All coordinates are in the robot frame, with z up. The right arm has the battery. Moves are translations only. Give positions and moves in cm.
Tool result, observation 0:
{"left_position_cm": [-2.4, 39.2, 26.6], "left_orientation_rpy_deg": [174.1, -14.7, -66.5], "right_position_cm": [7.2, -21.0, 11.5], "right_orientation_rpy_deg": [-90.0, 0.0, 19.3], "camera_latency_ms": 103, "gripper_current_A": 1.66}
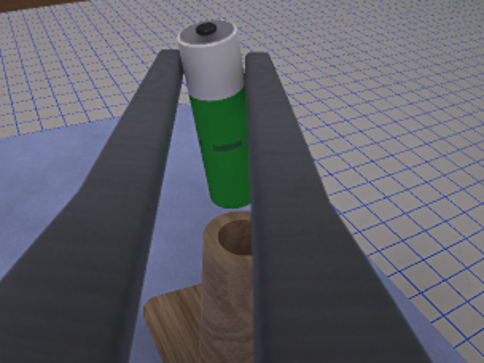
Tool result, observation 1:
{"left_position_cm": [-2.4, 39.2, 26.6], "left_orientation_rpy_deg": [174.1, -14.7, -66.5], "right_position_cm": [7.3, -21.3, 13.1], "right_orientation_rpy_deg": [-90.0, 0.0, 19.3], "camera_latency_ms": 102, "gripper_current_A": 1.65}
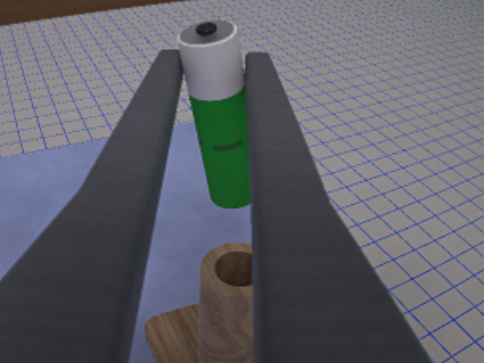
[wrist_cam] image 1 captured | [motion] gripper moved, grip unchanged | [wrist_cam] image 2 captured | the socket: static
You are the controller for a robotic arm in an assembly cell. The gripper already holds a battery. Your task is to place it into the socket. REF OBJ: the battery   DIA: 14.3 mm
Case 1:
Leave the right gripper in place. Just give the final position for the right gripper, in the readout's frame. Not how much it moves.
[7.3, -21.3, 13.1]
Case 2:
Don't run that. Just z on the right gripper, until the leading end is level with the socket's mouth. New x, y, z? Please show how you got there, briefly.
Now at [7.3, -21.3, 13.1]
Move by [0.0, 0.0, -2.7]
x: 7.3 + 0.0 = 7.3
y: -21.3 + 0.0 = -21.3
z: 13.1 - 2.7 = 10.4
Final answer: [7.3, -21.3, 10.4]
